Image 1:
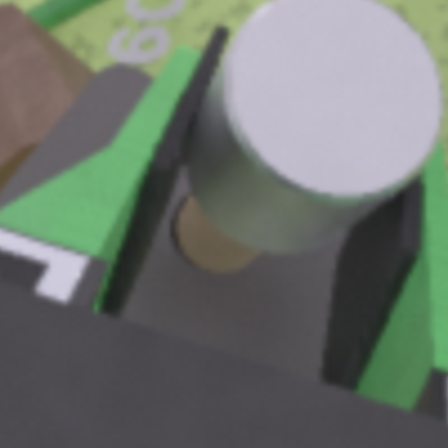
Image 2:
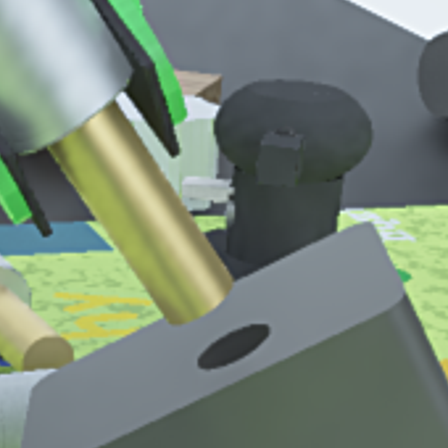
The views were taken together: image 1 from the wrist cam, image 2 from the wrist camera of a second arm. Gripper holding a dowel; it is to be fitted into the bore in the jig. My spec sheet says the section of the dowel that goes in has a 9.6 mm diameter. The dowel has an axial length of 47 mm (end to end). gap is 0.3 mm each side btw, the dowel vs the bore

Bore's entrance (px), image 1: (215, 226)
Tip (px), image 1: (221, 228)
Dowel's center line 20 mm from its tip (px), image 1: (261, 182)
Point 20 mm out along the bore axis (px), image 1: (229, 185)
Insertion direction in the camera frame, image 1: [-0.26, 0.32, 0.91]
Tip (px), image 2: (199, 300)
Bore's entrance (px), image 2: (233, 346)
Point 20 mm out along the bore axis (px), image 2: (159, 206)
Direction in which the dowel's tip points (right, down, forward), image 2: [0.54, 0.73, 0.42]
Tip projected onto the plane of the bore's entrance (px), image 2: (224, 346)
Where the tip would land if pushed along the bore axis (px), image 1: (217, 241)
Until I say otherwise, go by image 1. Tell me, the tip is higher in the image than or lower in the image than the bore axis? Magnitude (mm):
Lower, 2 mm
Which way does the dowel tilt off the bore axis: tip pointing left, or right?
Left
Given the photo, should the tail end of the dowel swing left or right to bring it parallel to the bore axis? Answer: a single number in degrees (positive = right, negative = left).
-6
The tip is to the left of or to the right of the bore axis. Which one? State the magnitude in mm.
0 mm
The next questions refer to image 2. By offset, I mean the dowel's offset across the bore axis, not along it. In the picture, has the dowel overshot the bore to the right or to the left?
It has overshot to the left.
